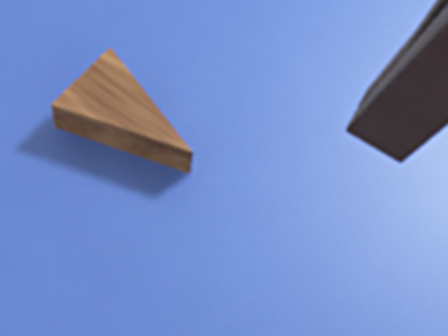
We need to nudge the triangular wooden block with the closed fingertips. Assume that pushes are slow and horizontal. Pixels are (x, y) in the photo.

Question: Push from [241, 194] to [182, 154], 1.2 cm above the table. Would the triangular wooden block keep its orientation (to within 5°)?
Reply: Yes
